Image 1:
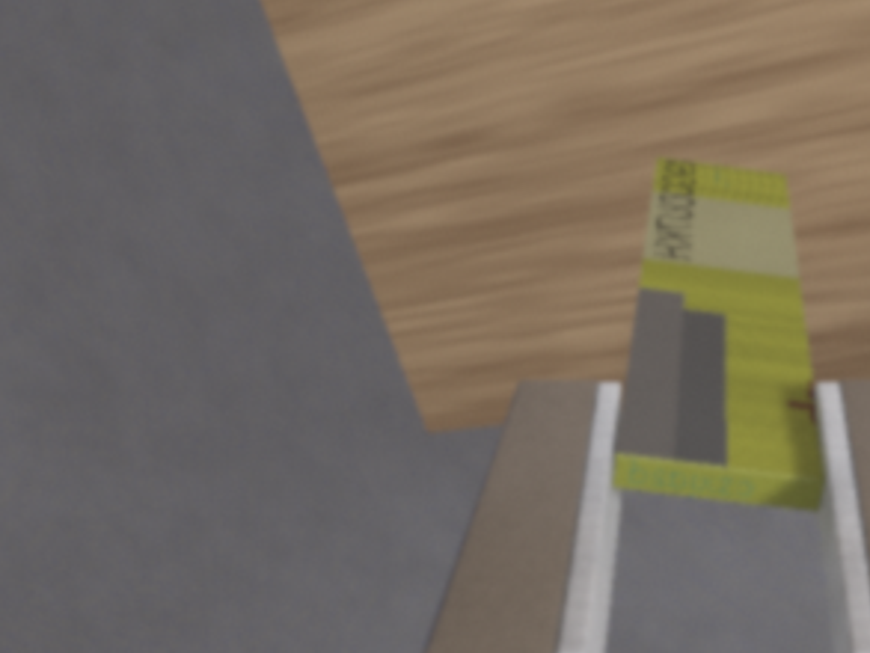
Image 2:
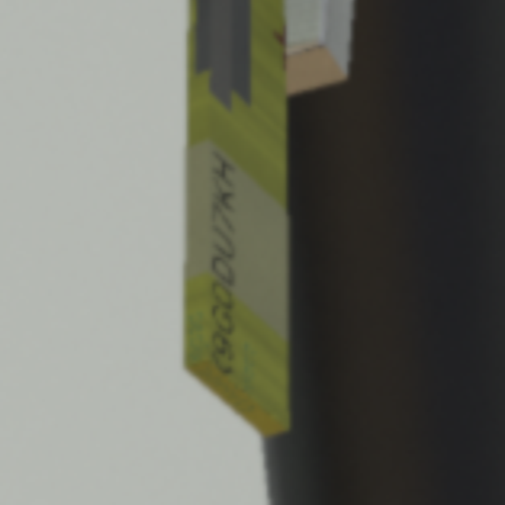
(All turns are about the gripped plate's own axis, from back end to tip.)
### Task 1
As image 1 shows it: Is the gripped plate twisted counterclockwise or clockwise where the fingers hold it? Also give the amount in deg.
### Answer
Clockwise, 8 degrees

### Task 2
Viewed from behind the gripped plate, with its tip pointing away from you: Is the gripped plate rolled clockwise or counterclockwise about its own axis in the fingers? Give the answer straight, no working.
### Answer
Clockwise

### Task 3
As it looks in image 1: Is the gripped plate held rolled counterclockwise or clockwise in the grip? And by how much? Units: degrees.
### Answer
Clockwise, 8 degrees

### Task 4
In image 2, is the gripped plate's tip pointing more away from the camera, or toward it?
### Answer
Toward
